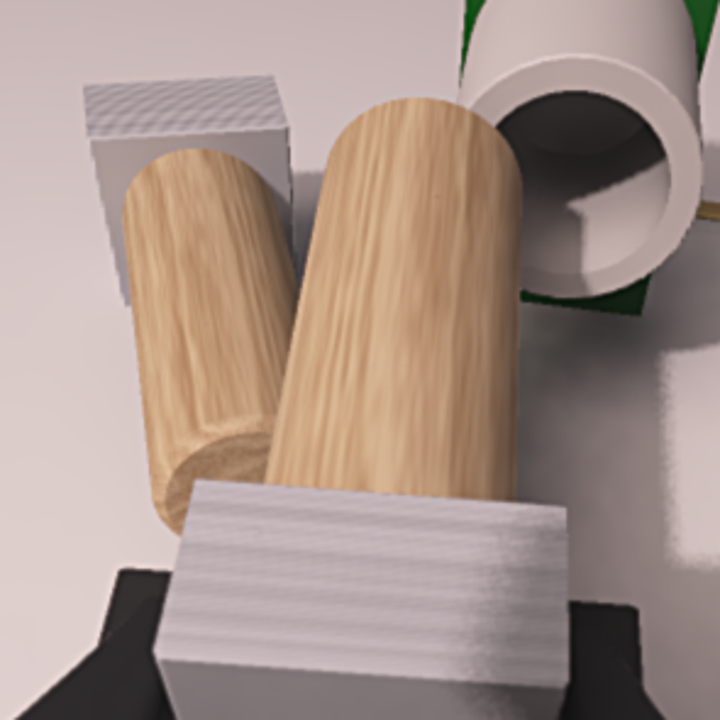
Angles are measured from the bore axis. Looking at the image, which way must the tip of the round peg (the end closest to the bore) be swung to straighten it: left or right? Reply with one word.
right
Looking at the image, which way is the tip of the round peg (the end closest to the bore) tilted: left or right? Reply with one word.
left
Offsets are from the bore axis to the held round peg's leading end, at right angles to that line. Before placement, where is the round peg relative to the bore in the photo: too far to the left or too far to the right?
It's too far to the left.
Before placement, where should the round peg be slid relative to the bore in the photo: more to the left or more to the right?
It should be slid more to the right.
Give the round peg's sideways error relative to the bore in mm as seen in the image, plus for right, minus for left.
-23.5 mm
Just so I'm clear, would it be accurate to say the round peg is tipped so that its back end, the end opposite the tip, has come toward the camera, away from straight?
No
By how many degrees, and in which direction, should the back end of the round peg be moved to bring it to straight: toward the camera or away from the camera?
4°, toward the camera
